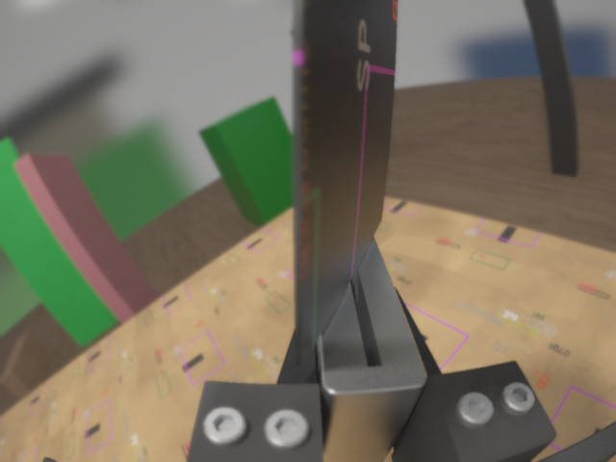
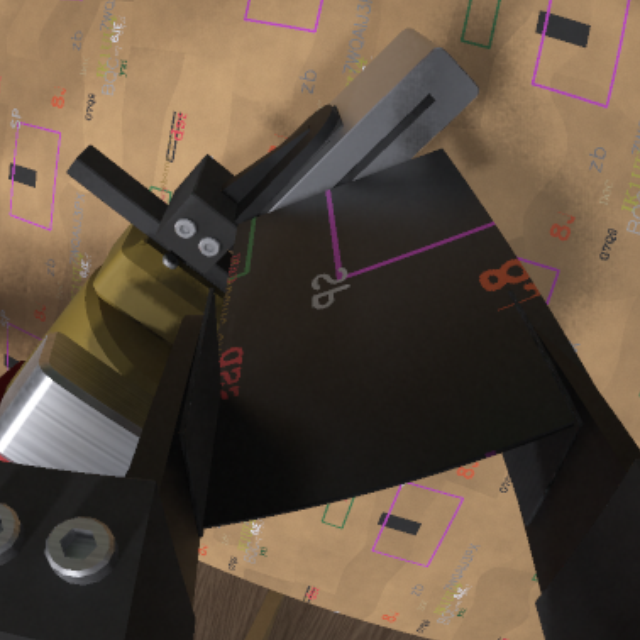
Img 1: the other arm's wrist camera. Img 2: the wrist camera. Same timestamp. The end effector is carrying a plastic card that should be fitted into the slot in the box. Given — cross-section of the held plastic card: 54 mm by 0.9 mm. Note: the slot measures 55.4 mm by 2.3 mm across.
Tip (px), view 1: (353, 271)
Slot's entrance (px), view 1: (351, 265)
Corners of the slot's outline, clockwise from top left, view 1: (334, 212), (342, 212), (382, 365), (367, 366)
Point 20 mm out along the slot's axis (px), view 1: (359, 179)
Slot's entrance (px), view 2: (350, 175)
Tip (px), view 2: (339, 187)
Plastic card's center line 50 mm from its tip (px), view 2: (360, 308)
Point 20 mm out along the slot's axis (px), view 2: (359, 211)
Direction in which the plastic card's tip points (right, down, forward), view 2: [0.00, -0.48, 0.88]
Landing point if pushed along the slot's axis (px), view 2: (338, 185)
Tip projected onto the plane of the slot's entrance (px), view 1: (352, 276)
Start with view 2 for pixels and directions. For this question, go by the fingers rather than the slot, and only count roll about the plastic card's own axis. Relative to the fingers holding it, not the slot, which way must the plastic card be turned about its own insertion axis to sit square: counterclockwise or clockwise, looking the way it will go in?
Clockwise
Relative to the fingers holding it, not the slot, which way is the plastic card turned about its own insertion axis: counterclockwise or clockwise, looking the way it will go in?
Counterclockwise
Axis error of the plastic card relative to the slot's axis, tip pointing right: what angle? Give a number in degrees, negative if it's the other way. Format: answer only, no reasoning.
0
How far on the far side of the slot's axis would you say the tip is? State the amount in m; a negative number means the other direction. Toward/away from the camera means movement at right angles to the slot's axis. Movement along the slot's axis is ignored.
0.0019
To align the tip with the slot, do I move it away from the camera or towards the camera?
Towards
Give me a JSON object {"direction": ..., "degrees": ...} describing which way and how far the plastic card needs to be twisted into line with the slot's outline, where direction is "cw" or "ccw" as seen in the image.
{"direction": "ccw", "degrees": 25}
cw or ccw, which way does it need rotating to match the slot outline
ccw
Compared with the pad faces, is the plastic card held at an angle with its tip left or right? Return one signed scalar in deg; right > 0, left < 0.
0
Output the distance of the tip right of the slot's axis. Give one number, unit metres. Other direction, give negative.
-0.0034
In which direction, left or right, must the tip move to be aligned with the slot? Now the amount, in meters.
Right, 0.0034 m
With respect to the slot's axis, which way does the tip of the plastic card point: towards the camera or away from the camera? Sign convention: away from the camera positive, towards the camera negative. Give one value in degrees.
0
